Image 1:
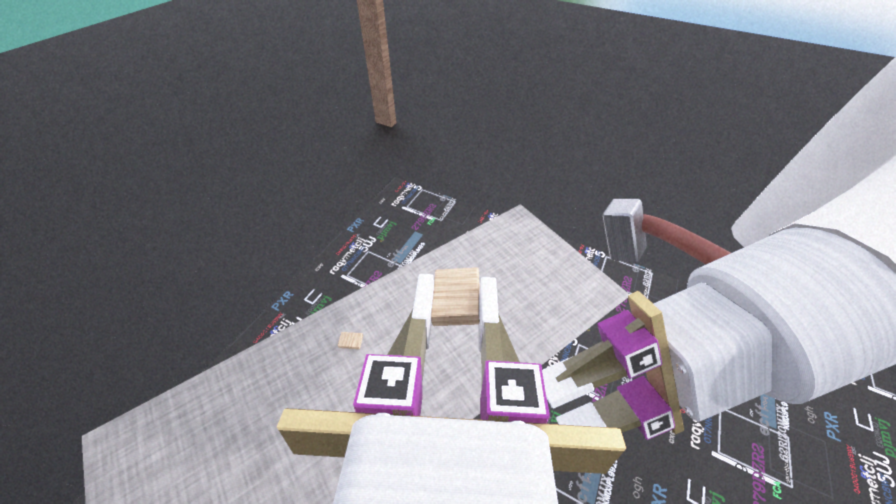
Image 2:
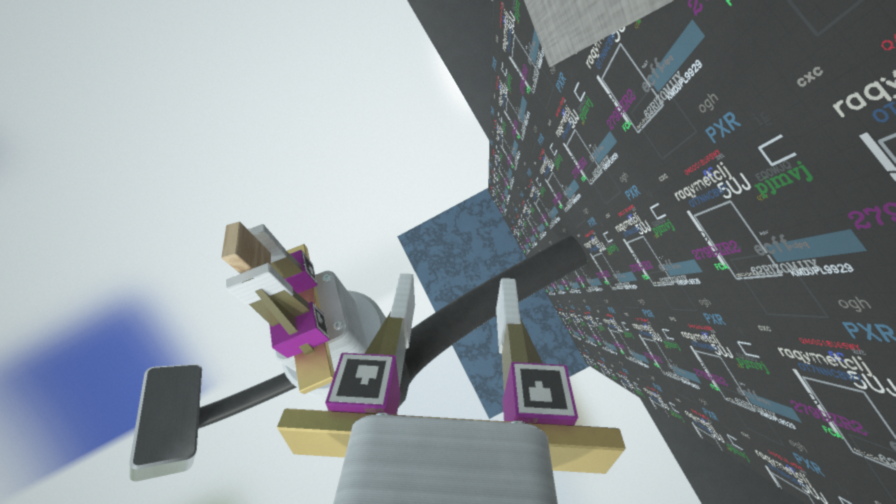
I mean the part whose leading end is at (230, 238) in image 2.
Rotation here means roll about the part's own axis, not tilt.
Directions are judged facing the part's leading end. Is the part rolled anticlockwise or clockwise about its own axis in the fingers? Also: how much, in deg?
clockwise, 8.4 deg
